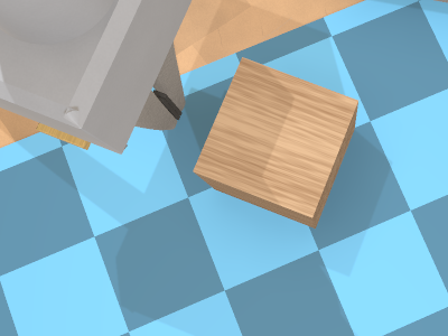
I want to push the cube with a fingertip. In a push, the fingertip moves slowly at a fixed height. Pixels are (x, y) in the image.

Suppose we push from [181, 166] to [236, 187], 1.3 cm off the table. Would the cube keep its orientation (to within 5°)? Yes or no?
No
